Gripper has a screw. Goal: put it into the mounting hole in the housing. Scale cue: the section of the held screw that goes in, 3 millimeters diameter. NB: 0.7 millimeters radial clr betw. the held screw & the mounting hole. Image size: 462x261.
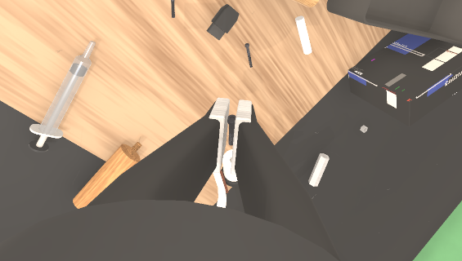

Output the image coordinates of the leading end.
(231, 143)

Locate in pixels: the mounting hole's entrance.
(233, 159)

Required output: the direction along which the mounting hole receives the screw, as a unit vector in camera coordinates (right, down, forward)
[-0.02, 0.63, 0.78]

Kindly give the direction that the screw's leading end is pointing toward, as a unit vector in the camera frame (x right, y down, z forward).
[-0.06, 0.62, 0.78]

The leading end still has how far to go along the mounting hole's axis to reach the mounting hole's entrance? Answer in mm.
20.1 mm

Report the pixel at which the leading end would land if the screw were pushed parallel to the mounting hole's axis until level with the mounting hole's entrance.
(232, 158)

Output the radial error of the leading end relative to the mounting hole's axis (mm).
1.2 mm
